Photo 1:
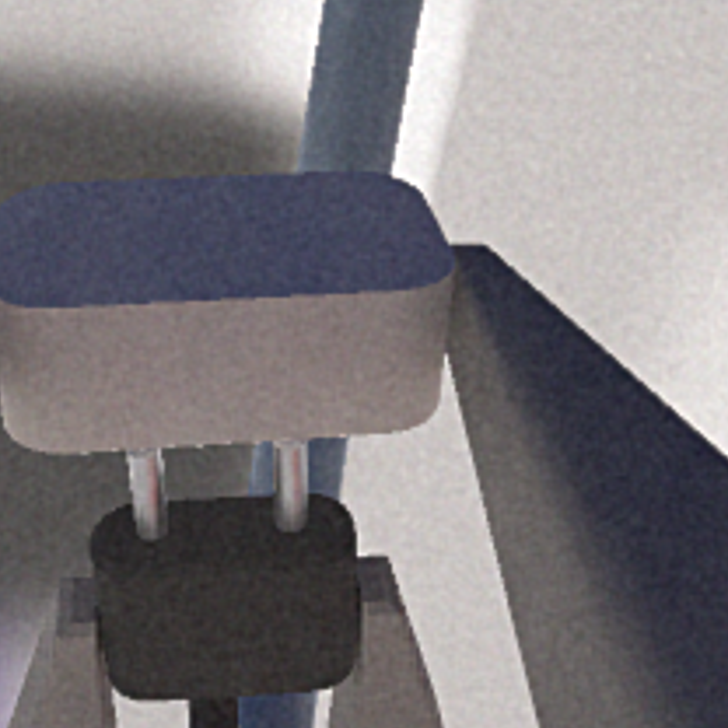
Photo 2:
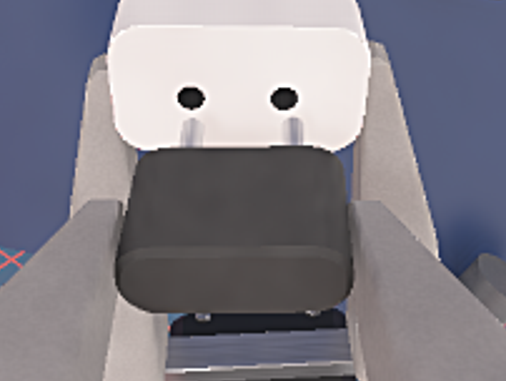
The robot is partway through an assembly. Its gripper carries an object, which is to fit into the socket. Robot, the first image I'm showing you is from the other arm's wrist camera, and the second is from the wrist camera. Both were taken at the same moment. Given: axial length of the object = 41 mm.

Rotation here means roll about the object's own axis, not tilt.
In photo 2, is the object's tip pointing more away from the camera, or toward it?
away
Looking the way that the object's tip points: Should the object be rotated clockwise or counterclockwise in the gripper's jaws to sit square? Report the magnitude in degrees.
clockwise, 3°
